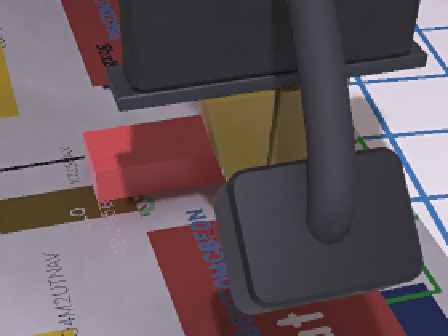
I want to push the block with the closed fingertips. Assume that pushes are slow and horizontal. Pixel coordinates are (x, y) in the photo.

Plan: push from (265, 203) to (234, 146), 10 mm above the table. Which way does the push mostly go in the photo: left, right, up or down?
up

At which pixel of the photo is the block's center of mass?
(172, 153)

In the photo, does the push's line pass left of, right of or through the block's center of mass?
Right of it

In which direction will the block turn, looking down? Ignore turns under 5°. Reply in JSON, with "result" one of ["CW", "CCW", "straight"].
{"result": "CCW"}
